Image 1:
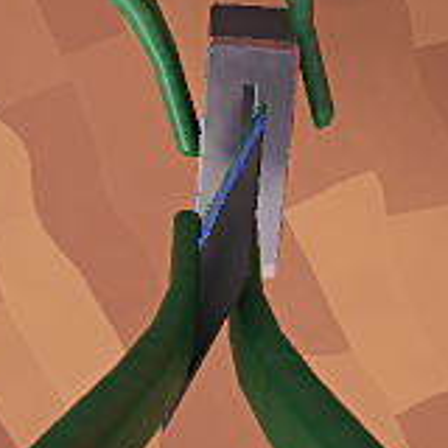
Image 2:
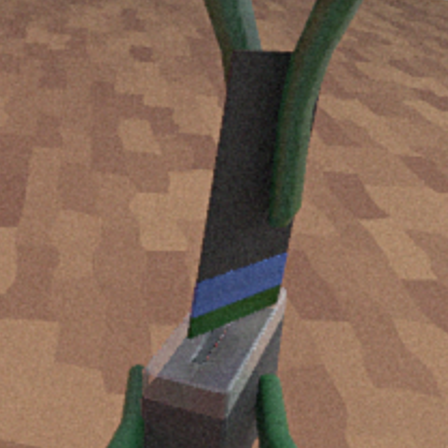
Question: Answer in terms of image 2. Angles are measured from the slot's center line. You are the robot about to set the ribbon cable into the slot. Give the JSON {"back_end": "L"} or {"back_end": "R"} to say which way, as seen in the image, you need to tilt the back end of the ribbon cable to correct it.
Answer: {"back_end": "L"}
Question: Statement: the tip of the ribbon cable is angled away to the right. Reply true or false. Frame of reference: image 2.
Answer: false
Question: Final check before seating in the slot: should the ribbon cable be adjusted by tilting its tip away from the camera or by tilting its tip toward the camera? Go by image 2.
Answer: It should be adjusted by tilting its tip 4° away from the camera.
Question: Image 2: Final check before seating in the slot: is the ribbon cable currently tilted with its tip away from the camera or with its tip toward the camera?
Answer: It is tilted with its tip 4° toward the camera.
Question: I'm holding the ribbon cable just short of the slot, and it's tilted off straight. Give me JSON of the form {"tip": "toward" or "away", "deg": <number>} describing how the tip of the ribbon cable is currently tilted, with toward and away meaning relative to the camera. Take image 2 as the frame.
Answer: {"tip": "toward", "deg": 4}
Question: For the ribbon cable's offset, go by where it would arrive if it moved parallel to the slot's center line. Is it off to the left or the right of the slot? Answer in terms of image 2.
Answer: right
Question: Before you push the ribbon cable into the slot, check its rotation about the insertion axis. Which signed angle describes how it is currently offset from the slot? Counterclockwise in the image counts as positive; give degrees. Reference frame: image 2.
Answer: -19°
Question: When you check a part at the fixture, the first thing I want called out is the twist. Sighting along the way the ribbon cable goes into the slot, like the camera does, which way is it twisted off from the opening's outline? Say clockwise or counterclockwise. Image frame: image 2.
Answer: clockwise
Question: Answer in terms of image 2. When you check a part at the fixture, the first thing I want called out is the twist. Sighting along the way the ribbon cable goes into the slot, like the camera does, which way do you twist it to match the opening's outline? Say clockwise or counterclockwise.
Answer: counterclockwise
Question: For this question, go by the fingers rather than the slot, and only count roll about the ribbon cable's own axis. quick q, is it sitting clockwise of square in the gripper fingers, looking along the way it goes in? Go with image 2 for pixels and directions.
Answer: yes
